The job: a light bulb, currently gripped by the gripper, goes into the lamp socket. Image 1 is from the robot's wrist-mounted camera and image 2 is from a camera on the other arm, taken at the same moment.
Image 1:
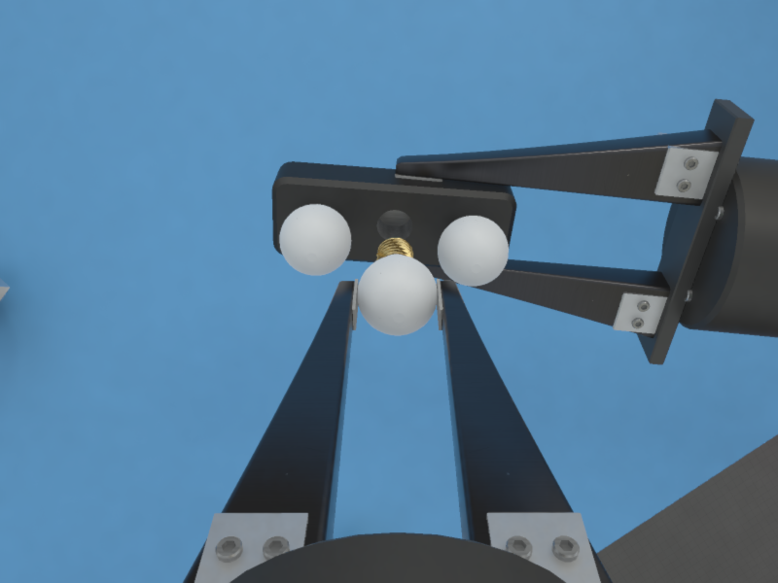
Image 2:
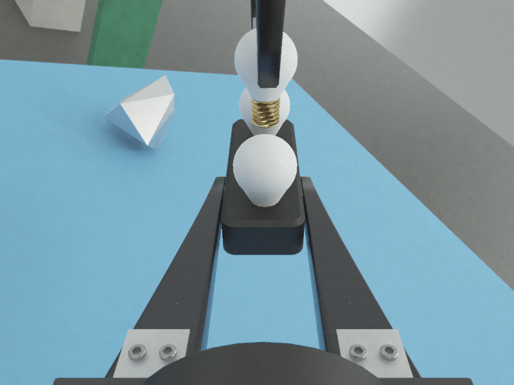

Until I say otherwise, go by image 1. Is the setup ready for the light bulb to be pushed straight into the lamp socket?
Yes. It's lined up and straight, so push it straight in.
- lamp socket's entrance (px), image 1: (394, 226)
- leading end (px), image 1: (394, 252)
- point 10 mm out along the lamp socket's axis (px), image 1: (394, 239)
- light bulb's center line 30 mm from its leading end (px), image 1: (397, 301)
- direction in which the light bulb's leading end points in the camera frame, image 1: [-0.03, -0.53, 0.85]
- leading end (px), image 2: (265, 121)
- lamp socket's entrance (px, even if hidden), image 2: (264, 161)
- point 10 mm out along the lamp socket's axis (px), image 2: (264, 141)
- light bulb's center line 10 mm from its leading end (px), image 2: (265, 99)
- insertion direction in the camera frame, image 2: [0.00, 0.81, 0.58]
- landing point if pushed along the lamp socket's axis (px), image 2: (265, 161)
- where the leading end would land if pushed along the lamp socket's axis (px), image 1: (395, 225)
